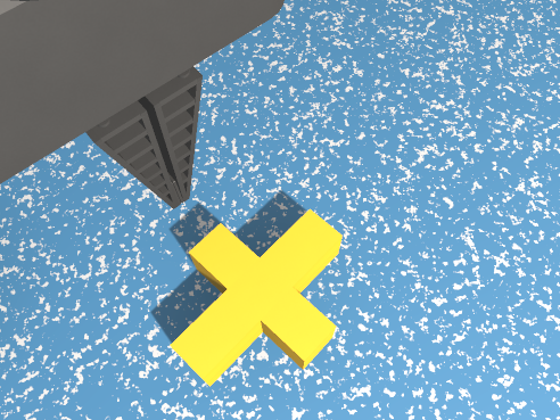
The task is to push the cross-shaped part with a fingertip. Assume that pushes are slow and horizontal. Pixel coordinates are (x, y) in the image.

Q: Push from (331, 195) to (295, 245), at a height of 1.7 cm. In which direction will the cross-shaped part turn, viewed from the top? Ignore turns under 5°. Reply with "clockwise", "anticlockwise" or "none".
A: none
